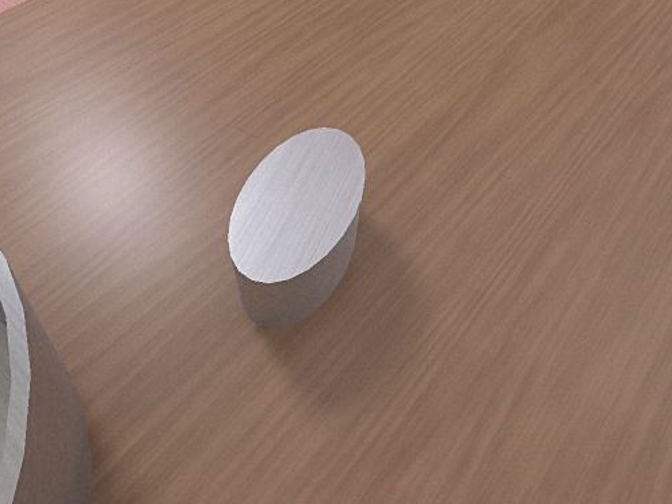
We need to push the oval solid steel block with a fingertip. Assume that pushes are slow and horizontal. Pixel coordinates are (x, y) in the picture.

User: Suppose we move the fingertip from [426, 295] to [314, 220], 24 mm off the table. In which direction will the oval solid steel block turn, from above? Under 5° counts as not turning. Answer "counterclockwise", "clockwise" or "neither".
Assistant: neither
